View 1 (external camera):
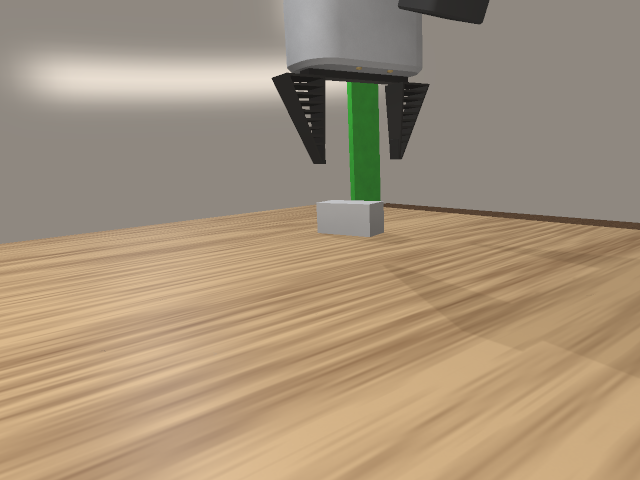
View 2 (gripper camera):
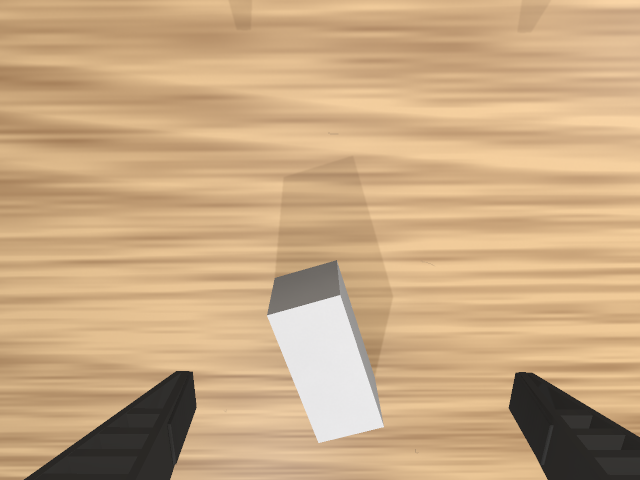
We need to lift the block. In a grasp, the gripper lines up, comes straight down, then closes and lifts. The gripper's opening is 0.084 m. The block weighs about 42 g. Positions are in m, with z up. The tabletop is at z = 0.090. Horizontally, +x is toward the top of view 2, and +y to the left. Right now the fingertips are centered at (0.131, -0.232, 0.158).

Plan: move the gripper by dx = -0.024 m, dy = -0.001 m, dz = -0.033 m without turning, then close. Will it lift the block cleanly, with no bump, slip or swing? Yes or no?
No

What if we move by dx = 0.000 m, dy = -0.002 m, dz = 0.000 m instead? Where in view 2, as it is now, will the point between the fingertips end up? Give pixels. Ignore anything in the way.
(360, 389)
